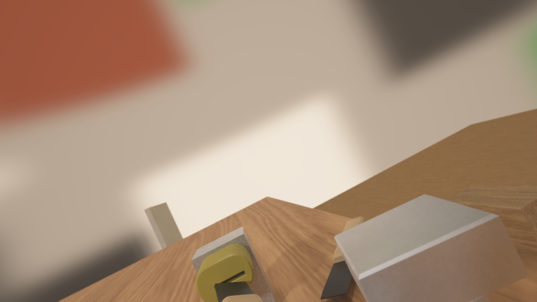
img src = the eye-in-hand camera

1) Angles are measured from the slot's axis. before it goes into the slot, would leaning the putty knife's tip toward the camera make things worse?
no
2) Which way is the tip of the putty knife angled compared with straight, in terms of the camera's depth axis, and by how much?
Away from the camera, 4°
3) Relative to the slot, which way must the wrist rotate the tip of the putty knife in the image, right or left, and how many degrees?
Right, 7 degrees
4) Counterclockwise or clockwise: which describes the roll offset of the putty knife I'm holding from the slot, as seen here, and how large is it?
Clockwise, 26°.
